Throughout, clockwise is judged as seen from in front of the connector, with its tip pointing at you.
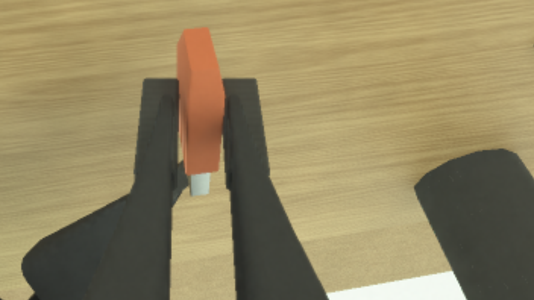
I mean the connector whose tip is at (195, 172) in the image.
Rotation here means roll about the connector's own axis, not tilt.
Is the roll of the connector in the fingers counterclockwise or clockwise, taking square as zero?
Clockwise
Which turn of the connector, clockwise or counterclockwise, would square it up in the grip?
Counterclockwise
